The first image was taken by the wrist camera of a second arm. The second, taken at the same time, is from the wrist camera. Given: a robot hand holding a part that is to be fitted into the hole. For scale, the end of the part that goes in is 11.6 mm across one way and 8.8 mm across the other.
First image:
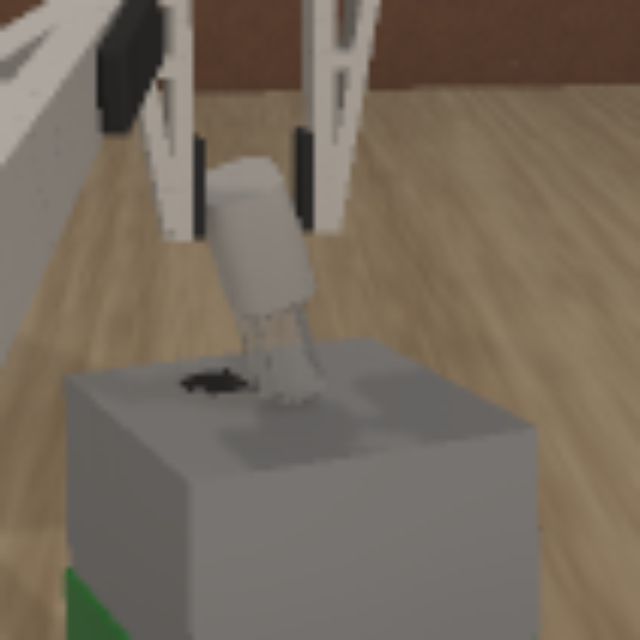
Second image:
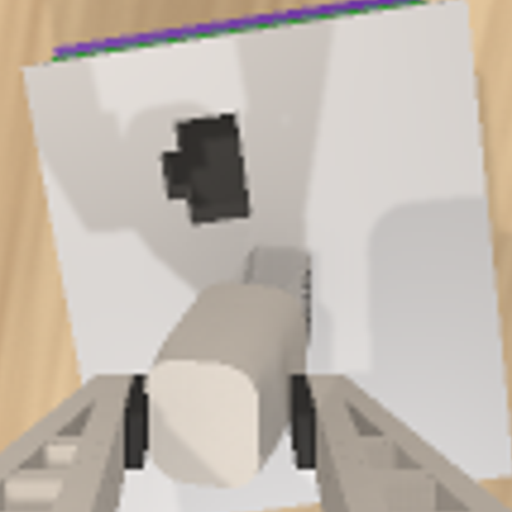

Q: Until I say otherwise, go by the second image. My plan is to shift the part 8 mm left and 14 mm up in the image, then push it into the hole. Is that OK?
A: Not yet. Swing the part's rear end 16 degrees right and 11 degrees up in the image, pivoting on its tip. Roll it 9 degrees counterclockwise, as seen from its rear end. Then make that move, and slide it straight in.
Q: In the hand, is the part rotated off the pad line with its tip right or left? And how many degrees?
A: 16 degrees right
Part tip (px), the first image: (294, 381)
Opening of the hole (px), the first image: (219, 381)
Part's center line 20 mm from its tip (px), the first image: (261, 261)
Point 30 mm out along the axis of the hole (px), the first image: (216, 184)
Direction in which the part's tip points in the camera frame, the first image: [0.21, 0.92, 0.34]
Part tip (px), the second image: (284, 292)
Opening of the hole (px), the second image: (213, 169)
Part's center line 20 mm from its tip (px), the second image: (238, 365)
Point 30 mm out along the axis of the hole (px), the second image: (211, 203)
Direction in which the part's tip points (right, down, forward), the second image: [0.28, -0.43, 0.86]
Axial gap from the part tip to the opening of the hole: 3 mm
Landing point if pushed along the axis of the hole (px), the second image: (283, 287)
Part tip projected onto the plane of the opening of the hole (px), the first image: (295, 401)
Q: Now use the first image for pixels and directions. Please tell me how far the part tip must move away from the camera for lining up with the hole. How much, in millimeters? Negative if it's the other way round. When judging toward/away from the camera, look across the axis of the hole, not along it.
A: 12
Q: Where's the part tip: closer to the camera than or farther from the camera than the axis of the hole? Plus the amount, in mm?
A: 12 mm closer
